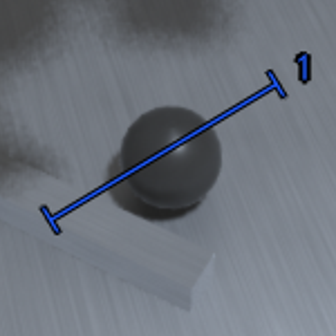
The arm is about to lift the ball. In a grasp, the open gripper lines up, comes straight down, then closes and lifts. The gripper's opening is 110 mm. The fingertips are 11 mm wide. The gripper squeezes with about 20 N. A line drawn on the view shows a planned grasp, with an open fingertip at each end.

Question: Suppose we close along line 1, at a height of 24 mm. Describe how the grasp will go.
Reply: It's held firmly, and lifts cleanly.
